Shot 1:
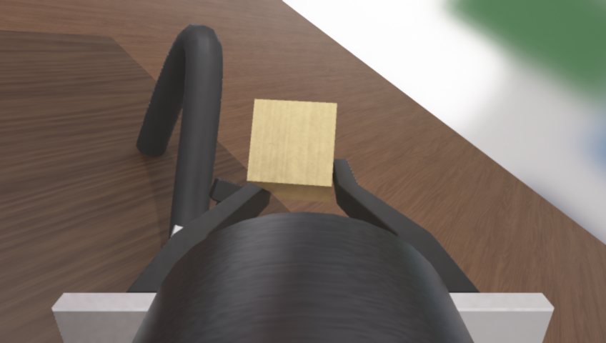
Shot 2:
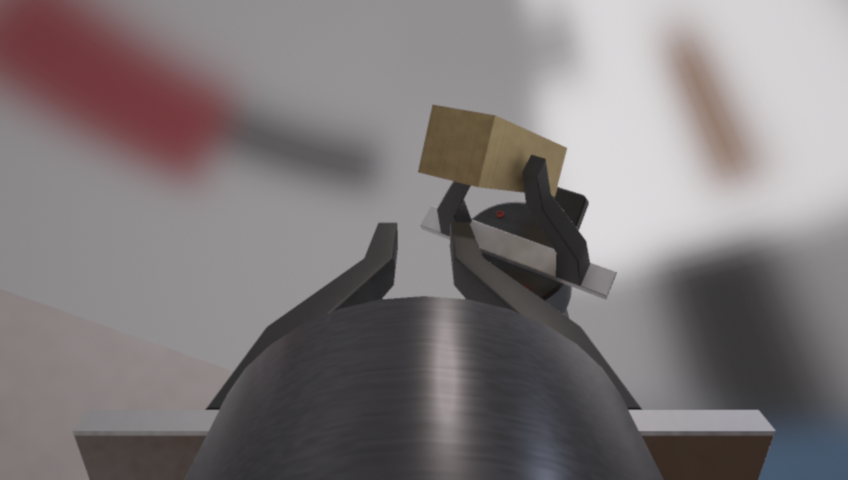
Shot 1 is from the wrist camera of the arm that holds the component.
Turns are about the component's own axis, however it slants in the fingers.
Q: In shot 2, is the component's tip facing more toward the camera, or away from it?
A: Toward
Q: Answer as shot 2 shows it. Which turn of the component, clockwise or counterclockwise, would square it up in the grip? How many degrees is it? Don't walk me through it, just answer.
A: Clockwise, 4 deg
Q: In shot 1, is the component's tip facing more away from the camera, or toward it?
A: Away
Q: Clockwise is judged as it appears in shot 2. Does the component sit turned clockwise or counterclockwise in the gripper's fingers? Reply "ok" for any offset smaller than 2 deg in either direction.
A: Counterclockwise
